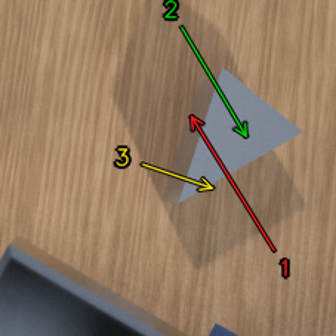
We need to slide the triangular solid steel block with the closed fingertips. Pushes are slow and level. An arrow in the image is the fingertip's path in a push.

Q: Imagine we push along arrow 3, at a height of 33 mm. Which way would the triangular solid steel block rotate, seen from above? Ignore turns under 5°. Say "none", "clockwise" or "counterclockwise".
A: counterclockwise
